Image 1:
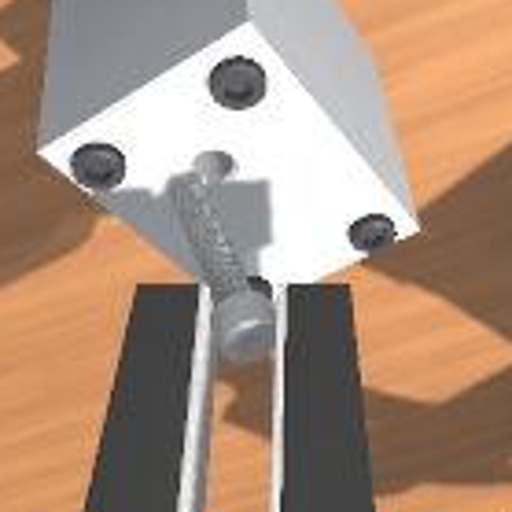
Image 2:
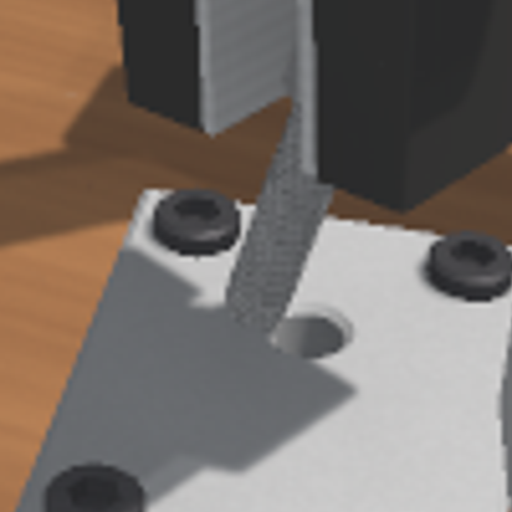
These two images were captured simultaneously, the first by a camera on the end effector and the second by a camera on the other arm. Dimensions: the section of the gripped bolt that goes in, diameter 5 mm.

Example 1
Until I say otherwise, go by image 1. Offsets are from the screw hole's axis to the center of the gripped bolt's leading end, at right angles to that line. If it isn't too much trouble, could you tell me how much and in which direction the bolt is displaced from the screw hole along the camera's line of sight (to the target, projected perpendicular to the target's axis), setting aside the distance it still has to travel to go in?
2.4 mm away from the camera

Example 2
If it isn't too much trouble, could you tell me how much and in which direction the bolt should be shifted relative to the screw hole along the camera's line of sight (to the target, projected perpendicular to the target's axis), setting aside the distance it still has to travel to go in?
2.4 mm toward the camera

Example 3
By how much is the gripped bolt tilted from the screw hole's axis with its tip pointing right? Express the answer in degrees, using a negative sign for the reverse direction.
-14

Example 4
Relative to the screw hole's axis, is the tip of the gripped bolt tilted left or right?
Left

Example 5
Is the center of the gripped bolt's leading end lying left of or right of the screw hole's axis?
Left

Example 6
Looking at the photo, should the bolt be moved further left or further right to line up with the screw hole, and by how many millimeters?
Further right, 3.6 mm
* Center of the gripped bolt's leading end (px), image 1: (187, 190)
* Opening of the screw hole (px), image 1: (213, 169)
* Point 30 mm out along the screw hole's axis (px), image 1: (227, 355)
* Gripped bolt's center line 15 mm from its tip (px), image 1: (221, 270)
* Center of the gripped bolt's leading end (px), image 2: (254, 305)
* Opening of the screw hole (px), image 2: (309, 329)
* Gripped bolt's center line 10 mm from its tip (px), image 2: (289, 213)
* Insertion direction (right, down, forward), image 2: [-0.05, 0.82, 0.57]
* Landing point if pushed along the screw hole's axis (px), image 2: (253, 319)
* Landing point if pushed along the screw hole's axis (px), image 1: (187, 183)
